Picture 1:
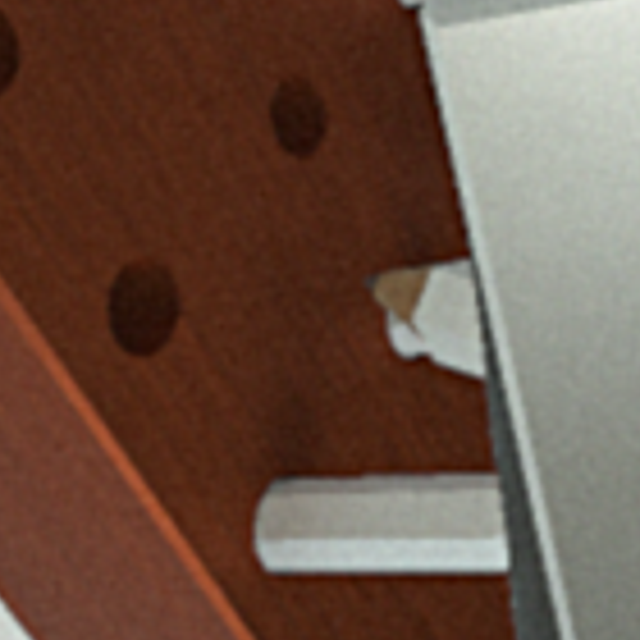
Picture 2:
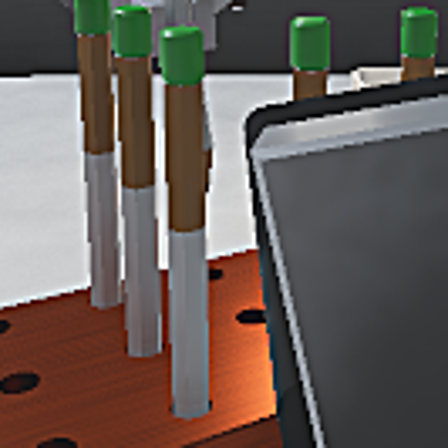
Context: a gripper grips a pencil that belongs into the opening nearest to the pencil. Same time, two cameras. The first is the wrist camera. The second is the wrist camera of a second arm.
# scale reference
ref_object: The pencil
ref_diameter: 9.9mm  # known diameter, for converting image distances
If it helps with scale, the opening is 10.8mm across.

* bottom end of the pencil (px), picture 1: x=366, y=281
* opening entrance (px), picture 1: x=144, y=306
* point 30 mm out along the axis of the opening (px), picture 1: x=364, y=285
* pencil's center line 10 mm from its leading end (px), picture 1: x=426, y=299
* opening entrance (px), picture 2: x=208, y=275
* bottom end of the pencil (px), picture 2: x=207, y=194
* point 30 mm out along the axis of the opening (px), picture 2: x=206, y=192
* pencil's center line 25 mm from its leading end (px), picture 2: x=195, y=120
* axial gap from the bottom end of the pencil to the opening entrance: 29.6 mm
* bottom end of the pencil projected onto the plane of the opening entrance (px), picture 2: x=208, y=276
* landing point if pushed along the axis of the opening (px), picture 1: x=150, y=302
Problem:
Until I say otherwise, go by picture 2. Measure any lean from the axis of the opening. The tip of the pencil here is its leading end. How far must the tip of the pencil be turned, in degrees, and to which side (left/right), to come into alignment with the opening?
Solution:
8 degrees, left
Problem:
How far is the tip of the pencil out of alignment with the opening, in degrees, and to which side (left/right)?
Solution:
8 degrees, right
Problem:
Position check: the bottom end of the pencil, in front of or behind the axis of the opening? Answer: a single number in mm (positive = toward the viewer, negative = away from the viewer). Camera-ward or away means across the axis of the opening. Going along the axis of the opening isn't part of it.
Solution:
0.9
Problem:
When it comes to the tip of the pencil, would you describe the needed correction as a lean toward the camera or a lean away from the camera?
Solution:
Away
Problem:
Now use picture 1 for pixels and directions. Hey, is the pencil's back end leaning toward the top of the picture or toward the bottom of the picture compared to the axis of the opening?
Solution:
down
